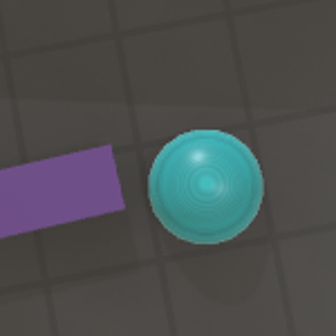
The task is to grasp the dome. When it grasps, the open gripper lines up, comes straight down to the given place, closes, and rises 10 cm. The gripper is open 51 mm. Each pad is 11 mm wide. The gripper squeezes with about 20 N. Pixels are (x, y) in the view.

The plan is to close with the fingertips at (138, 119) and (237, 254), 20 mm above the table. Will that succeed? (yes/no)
no
